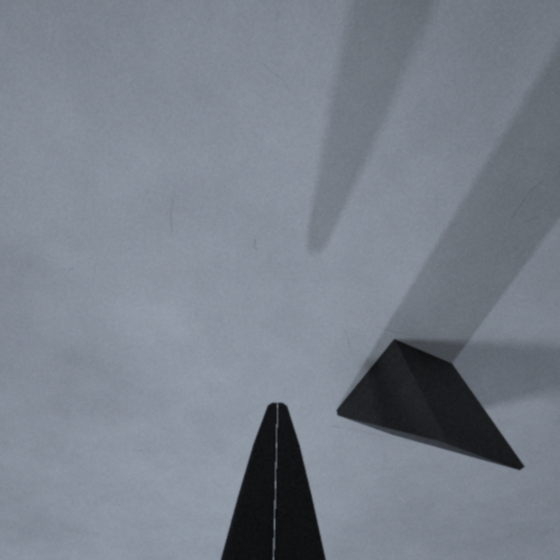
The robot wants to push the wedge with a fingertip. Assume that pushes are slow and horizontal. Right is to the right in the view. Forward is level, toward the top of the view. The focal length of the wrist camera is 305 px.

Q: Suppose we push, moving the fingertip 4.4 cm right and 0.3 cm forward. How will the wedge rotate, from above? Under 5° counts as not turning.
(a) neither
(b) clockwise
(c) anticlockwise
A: b

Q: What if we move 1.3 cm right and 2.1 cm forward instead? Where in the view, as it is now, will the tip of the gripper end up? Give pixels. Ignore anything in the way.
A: (319, 361)

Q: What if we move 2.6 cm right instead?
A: (350, 406)

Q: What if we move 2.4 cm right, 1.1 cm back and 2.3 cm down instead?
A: (332, 382)
